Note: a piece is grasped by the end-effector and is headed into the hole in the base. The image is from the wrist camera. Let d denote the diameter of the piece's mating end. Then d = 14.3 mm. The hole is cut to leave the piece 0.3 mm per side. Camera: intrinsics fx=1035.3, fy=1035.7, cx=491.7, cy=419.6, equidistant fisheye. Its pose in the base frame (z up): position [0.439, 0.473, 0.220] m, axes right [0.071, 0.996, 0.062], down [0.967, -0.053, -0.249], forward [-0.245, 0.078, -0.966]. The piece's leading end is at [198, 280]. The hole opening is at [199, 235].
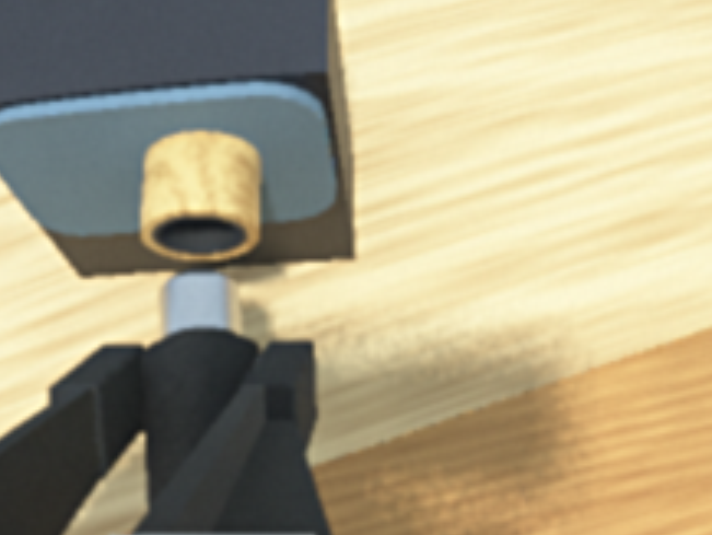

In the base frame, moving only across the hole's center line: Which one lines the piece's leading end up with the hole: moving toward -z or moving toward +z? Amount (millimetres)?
+z, 2 mm
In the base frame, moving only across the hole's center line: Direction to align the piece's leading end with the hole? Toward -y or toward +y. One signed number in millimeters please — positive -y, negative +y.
0
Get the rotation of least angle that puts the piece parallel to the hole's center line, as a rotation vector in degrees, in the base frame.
[0, 2, -4]
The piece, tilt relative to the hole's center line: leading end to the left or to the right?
left
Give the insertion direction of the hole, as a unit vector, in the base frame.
[-1.00, 0.00, 0.00]
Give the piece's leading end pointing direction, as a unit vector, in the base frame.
[-1.00, -0.06, -0.04]
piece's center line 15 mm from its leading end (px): [201, 360]
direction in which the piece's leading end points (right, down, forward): [-0.14, -0.95, 0.28]
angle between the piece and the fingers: 56 degrees
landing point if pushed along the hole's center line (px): [199, 240]
